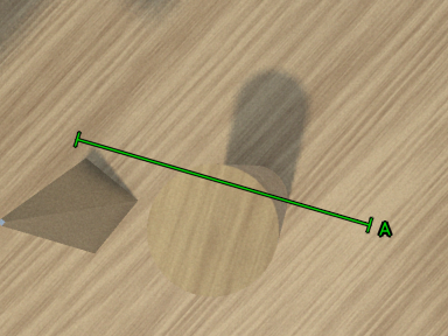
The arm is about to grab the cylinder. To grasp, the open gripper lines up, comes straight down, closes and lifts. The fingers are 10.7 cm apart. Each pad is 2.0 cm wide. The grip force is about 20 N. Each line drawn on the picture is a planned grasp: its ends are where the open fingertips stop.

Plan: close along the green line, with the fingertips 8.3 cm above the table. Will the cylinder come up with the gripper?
Yes.
